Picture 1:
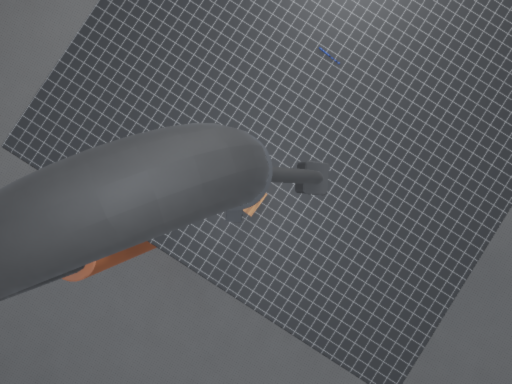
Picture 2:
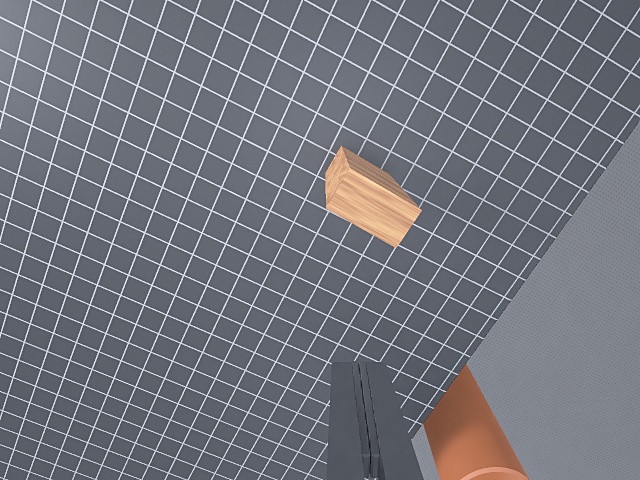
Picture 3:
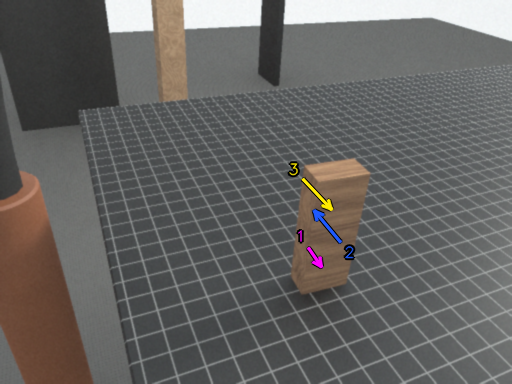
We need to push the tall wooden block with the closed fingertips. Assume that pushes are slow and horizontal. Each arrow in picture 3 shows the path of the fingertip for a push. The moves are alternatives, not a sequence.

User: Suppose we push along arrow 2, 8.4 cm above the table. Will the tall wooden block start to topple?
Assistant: Yes.

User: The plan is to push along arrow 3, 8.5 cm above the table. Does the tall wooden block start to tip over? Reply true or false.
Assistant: true
